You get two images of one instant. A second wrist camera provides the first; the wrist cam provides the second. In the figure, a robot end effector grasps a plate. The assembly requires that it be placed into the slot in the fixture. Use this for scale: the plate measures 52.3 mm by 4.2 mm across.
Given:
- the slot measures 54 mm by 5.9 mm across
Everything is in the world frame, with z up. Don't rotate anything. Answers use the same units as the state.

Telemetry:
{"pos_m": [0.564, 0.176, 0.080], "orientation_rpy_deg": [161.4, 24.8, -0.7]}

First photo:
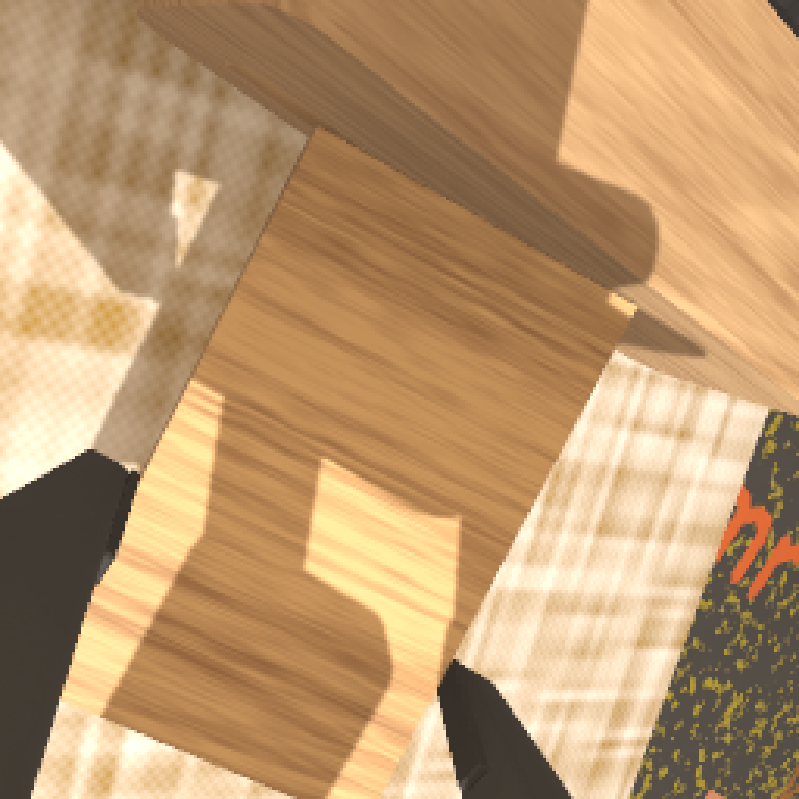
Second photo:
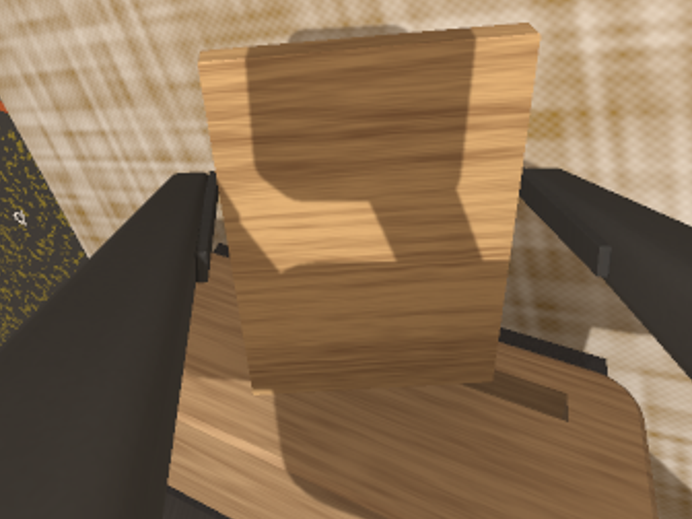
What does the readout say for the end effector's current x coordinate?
0.564

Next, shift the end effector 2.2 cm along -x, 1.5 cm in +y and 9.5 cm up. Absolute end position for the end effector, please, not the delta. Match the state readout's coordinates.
[0.542, 0.191, 0.175]
